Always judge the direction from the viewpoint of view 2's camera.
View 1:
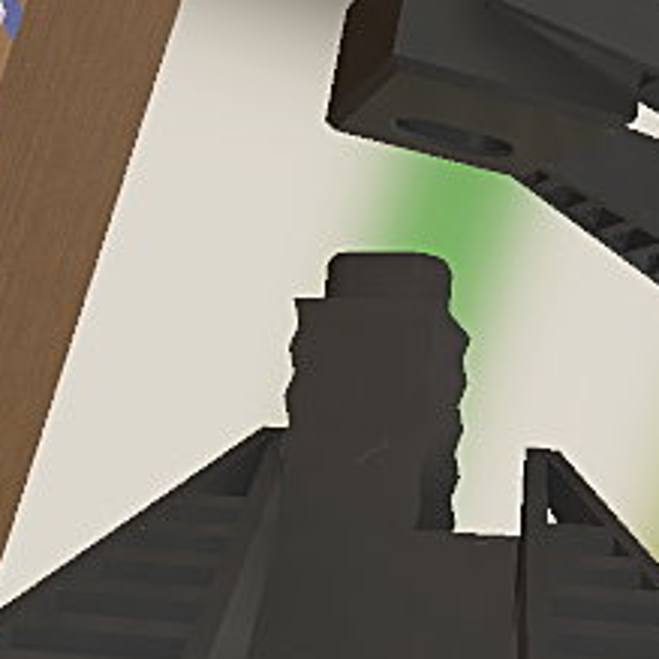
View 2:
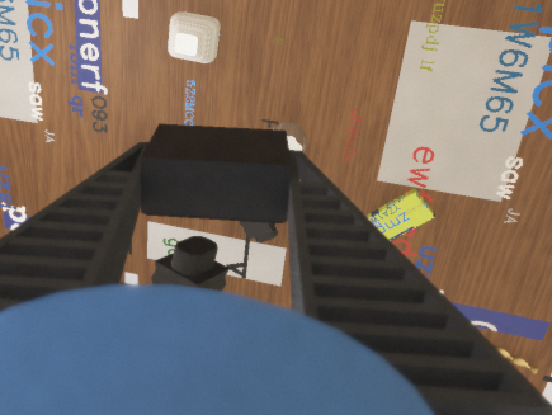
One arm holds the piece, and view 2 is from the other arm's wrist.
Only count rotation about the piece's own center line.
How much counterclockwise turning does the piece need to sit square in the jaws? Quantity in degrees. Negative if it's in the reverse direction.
13.6
